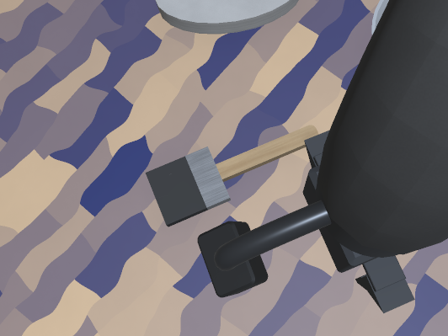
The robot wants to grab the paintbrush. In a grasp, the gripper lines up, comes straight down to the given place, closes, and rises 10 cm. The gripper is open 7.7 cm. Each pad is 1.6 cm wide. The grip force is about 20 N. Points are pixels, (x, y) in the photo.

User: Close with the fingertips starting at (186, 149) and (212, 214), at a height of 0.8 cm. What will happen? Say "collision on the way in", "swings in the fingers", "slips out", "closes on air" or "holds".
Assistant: holds
